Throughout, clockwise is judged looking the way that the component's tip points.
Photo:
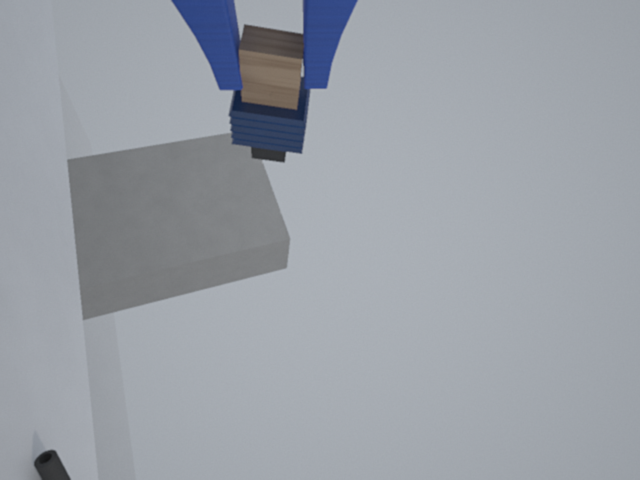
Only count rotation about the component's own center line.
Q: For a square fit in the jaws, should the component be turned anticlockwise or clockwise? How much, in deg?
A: anticlockwise, 8 degrees
